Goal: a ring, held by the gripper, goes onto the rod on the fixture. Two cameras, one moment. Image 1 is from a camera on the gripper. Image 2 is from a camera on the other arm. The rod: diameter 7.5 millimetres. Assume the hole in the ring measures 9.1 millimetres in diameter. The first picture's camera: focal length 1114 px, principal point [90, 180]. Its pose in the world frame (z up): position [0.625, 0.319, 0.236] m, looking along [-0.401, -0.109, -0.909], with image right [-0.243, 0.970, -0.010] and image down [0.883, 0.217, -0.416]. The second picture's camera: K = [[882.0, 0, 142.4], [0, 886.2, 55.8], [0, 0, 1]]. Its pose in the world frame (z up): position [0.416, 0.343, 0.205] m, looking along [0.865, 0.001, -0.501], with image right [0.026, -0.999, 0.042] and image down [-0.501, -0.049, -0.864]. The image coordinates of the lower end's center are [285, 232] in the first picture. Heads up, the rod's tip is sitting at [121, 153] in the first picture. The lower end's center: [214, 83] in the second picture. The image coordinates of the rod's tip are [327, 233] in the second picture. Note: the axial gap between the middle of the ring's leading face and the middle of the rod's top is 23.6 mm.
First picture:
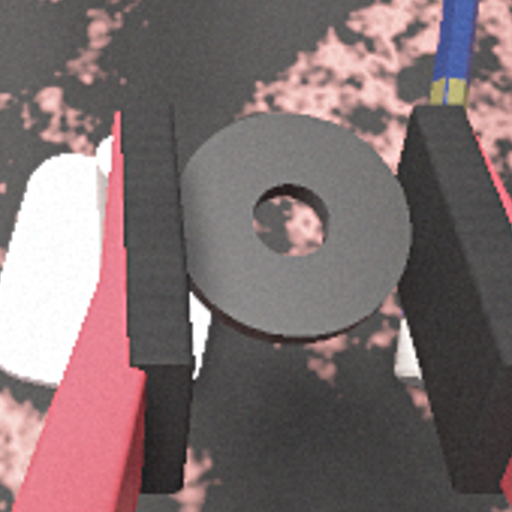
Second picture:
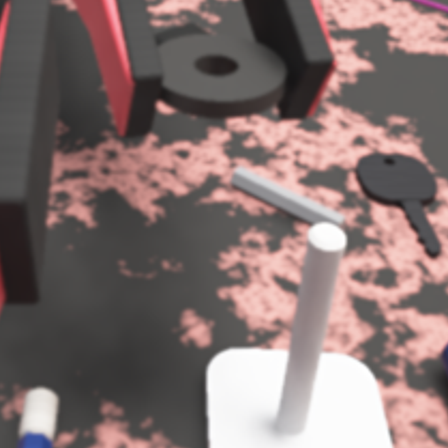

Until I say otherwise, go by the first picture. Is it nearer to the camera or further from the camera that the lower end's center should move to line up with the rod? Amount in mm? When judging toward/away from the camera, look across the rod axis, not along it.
further, 17.7 mm

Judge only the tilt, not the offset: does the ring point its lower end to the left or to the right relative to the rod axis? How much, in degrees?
left, 1 degree

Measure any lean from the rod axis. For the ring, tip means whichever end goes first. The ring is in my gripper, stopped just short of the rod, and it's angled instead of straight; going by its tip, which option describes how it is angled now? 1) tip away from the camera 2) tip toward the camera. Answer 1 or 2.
1

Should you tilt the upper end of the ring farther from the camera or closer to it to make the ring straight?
farther
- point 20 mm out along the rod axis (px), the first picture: [124, 87]
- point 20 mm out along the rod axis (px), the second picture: [343, 152]
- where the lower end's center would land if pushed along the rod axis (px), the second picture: [206, 175]
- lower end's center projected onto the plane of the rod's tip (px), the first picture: [260, 294]
